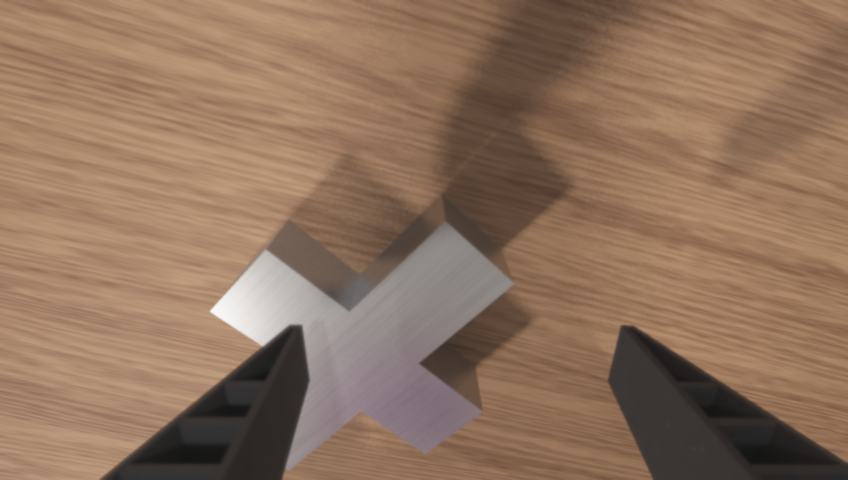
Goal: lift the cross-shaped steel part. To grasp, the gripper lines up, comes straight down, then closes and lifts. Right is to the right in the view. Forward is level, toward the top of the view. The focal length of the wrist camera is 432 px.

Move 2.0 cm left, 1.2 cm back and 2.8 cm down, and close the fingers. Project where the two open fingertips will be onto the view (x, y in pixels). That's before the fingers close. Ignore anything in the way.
(269, 325) and (509, 325)

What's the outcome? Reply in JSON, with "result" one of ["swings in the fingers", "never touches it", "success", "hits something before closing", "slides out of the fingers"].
{"result": "hits something before closing"}
